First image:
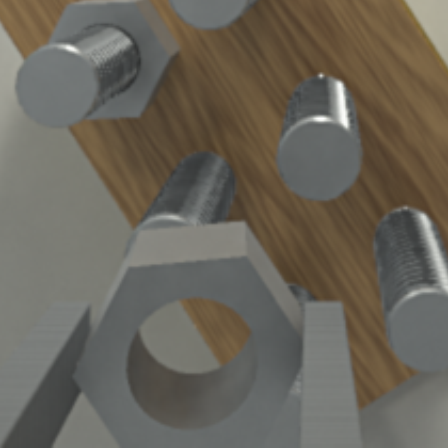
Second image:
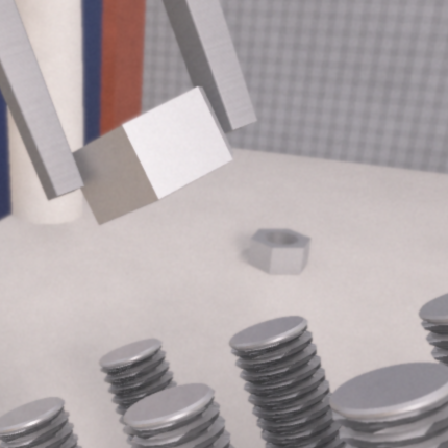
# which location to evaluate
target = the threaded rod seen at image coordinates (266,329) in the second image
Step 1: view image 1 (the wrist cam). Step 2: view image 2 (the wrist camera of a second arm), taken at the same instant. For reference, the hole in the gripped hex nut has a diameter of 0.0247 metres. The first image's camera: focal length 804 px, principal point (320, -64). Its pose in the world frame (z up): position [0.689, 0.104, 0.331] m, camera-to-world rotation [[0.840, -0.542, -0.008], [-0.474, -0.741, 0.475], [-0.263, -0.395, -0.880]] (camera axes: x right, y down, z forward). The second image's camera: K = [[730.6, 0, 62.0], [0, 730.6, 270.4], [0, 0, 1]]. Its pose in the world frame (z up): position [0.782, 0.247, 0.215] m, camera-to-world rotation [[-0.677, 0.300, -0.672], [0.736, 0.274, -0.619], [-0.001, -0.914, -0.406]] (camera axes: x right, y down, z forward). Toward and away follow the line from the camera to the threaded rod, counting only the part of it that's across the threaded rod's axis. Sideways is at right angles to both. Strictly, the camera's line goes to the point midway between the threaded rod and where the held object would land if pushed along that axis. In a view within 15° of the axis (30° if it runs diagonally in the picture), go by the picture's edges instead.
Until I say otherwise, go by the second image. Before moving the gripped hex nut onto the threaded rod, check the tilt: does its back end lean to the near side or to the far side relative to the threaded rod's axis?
near side

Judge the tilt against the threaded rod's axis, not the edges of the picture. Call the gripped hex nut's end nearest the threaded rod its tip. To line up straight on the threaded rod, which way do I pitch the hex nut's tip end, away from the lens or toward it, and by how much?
Toward the lens, 4°

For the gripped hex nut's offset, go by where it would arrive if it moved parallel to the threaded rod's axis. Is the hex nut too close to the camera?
Yes.

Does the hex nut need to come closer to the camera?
No.

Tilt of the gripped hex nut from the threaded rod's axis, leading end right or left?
right

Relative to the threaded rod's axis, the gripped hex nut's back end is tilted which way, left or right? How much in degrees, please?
left, 6 deg

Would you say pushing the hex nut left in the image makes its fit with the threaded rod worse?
Yes

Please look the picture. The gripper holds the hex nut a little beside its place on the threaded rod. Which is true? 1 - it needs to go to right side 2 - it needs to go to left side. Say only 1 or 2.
1
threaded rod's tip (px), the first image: (166, 258)
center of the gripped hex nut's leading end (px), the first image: (196, 315)
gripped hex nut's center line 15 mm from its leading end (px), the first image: (194, 349)
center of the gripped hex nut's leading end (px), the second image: (168, 188)
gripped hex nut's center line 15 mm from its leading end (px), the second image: (143, 139)
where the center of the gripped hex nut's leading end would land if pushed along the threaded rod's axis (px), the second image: (226, 352)
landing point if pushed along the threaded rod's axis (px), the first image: (225, 232)

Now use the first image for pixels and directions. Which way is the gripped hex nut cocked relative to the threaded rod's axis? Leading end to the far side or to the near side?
far side

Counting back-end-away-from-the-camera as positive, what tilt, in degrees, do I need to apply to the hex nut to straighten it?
4 degrees
